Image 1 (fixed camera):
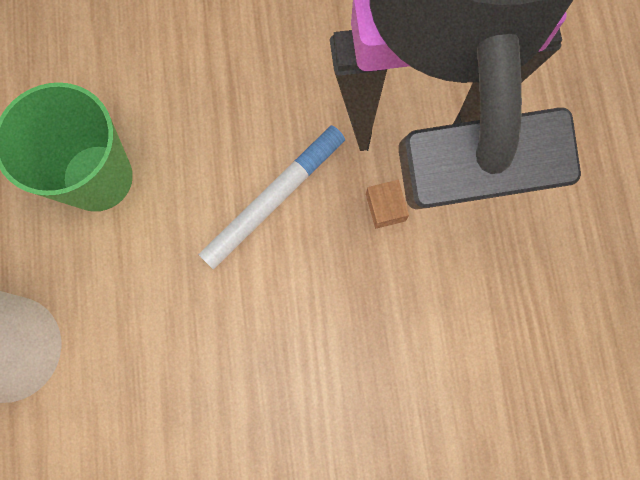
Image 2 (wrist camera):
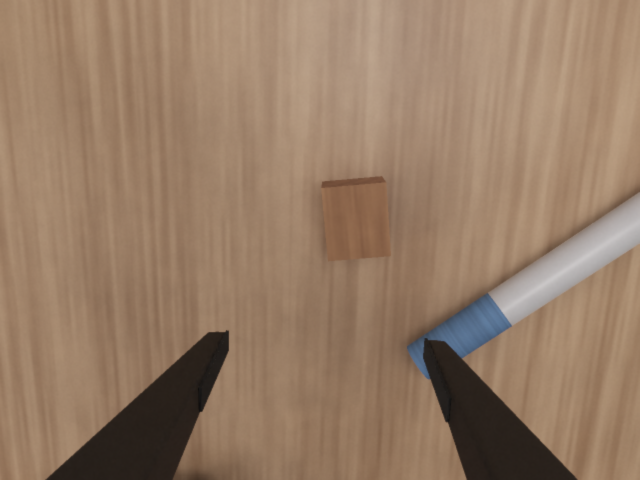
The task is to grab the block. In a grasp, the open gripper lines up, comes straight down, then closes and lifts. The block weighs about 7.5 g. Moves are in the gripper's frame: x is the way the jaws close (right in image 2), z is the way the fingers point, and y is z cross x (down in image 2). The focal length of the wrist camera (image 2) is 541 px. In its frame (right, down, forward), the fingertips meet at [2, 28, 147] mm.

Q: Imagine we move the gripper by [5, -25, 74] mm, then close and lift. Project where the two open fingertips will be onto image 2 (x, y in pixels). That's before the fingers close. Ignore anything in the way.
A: [275, 202] and [410, 207]

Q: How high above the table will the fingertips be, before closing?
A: 6 mm

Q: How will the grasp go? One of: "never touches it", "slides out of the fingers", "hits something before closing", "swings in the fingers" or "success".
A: success

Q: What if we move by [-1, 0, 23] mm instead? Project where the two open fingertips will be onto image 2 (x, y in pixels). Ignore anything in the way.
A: [239, 309] and [408, 315]

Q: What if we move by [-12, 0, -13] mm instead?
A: [170, 360] and [382, 368]

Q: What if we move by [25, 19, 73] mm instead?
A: [322, 310] and [451, 315]

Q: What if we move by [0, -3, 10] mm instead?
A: [235, 315] and [418, 322]
